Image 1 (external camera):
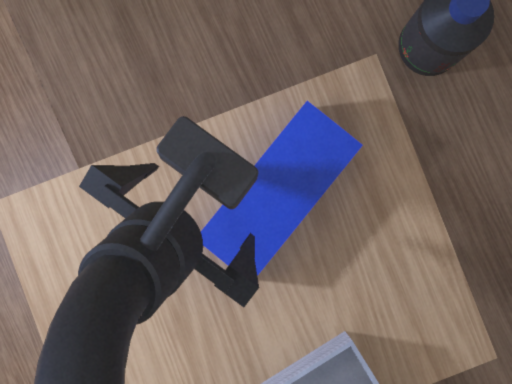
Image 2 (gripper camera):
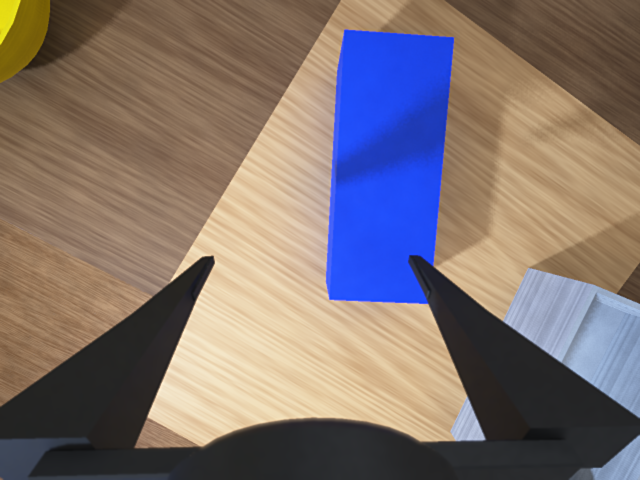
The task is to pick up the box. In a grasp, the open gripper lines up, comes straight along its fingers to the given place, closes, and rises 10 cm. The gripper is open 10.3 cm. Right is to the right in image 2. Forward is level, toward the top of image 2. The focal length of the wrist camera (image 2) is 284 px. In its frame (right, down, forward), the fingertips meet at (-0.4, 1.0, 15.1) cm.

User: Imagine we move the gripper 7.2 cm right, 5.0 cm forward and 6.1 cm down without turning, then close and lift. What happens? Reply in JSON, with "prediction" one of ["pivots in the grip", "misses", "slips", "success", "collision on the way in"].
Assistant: {"prediction": "collision on the way in"}

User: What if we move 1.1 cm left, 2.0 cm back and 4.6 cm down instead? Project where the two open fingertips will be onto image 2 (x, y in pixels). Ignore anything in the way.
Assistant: (222, 276) and (369, 275)

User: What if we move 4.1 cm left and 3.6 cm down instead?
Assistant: (170, 250) and (328, 249)

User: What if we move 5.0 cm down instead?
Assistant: (239, 247) and (384, 246)

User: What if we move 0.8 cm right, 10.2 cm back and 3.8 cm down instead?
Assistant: (250, 395) and (397, 392)
